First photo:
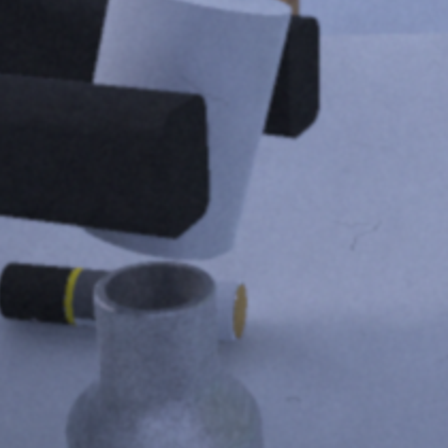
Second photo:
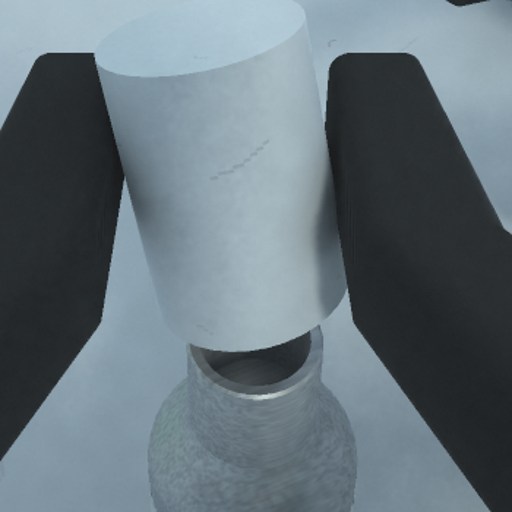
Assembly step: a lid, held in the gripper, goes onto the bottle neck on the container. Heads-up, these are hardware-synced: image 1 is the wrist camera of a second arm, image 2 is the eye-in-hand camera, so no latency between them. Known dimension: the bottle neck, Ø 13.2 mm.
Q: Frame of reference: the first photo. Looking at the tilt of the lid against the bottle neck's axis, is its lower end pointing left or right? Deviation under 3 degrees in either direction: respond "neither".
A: left

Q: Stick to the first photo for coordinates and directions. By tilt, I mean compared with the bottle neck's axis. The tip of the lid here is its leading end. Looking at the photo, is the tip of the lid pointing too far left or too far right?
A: It's pointing too far left.

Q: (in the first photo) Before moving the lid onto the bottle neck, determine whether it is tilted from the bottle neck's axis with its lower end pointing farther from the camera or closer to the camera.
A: closer
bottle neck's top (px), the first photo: [154, 286]
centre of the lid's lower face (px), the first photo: [152, 227]
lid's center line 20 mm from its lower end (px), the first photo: [191, 43]
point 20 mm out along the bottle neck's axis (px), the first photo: [142, 109]
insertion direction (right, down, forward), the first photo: [0.07, 0.91, 0.40]
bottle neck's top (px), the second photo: [254, 336]
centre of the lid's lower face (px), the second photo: [253, 285]
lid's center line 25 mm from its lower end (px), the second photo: [200, 34]
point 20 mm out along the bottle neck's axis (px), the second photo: [258, 175]
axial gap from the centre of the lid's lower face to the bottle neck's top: 0.0069 m
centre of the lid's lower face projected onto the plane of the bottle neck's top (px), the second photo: [252, 336]
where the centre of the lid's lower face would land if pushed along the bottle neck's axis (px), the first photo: [155, 285]
